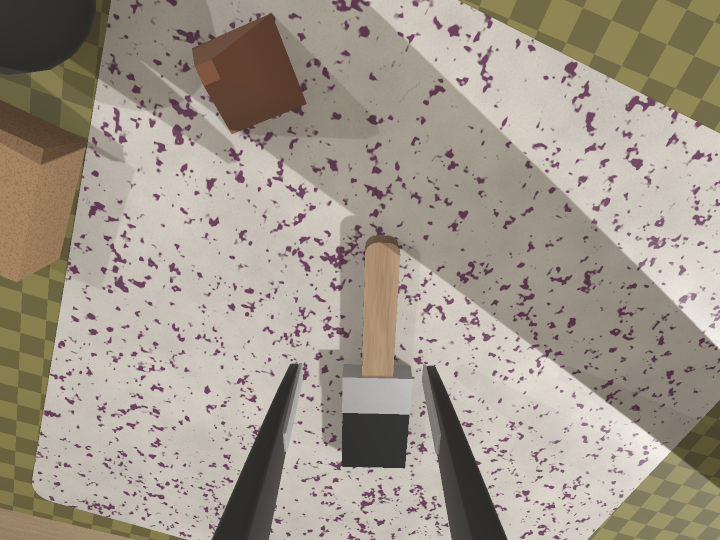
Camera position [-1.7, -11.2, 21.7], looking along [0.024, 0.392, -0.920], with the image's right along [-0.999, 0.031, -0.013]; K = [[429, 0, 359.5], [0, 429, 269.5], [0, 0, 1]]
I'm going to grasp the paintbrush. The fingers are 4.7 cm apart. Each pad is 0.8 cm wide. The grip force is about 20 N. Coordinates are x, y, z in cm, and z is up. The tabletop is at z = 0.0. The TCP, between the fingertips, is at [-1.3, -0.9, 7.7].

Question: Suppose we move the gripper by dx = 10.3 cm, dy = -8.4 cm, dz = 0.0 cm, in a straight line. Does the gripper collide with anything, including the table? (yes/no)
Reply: no
